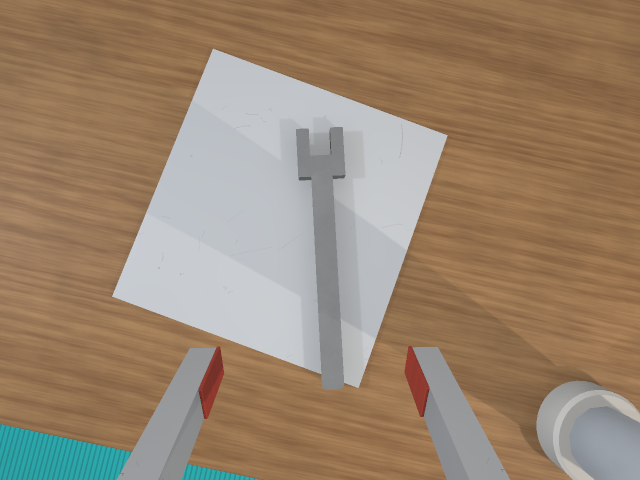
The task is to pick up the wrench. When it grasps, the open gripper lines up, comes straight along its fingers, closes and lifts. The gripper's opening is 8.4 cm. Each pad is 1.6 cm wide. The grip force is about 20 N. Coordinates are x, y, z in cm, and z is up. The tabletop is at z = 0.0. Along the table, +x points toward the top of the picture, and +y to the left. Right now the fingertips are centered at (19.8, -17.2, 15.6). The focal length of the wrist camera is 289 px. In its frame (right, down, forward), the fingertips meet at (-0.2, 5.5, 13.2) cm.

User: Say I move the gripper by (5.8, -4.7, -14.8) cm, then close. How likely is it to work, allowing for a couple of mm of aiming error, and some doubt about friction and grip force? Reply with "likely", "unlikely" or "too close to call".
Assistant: unlikely

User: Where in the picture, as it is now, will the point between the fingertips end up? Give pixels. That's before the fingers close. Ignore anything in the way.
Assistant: (363, 244)

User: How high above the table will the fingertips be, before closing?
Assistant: 0.7 cm
